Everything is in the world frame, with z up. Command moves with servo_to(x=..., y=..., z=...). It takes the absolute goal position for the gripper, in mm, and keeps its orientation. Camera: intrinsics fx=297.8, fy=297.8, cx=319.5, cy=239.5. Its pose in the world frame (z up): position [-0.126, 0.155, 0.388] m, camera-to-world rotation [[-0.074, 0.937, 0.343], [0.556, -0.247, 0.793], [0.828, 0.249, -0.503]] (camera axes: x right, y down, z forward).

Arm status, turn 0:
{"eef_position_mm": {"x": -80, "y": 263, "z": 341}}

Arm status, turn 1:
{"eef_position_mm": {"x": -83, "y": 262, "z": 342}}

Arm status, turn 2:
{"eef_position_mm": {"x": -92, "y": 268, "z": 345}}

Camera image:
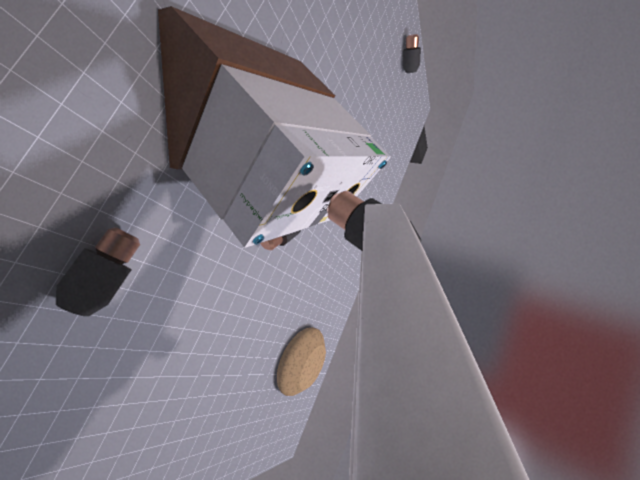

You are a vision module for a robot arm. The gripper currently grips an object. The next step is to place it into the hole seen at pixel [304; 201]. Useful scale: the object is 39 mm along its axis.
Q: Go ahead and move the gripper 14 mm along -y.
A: servo_to(x=-92, y=254, z=345)

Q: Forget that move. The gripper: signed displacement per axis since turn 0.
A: {"x": -12, "y": 5, "z": 4}
